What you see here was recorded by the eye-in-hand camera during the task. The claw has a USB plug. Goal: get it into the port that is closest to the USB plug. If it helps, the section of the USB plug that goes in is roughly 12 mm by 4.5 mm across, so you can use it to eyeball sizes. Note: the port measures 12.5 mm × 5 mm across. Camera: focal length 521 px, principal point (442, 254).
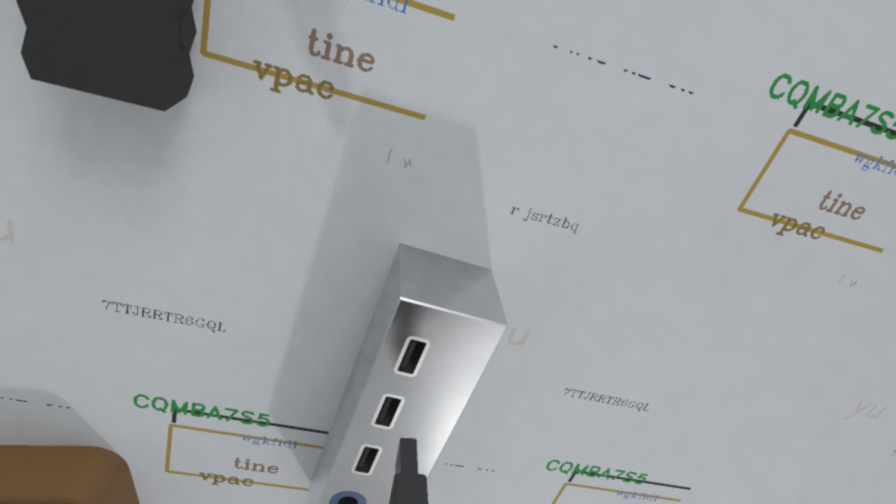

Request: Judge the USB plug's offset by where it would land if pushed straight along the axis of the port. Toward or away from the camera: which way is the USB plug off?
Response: Toward the camera
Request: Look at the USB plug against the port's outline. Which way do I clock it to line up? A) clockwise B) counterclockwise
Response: A
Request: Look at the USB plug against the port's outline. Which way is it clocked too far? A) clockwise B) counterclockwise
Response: B
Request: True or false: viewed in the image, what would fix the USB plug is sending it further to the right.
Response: False
